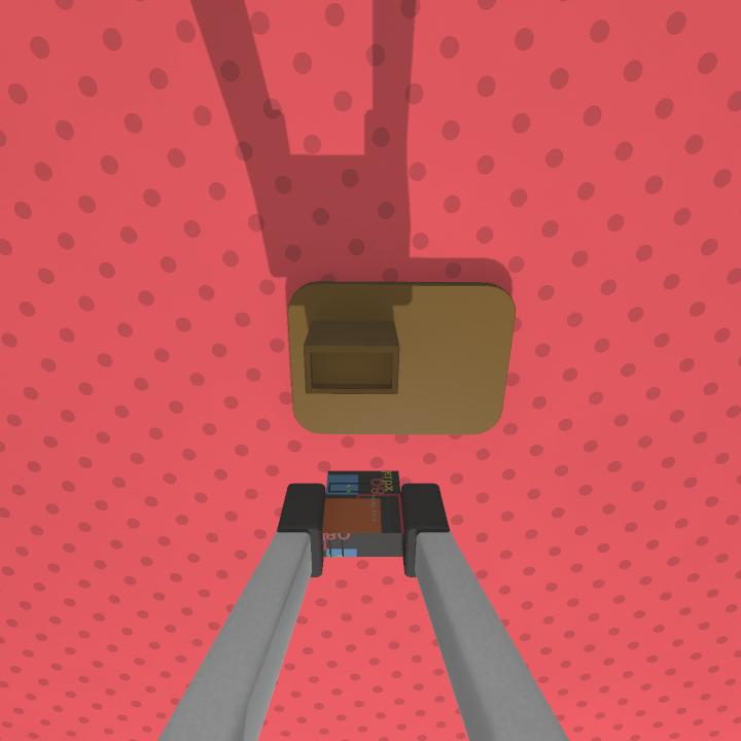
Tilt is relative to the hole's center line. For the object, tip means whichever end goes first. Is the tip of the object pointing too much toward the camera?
Yes

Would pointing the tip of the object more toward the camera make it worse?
Yes

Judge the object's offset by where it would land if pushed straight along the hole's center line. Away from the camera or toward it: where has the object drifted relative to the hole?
Away from it

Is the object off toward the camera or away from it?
away

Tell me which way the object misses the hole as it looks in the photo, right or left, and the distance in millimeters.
Right, 4 millimeters

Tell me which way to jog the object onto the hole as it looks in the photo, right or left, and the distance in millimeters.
Left, 4 millimeters
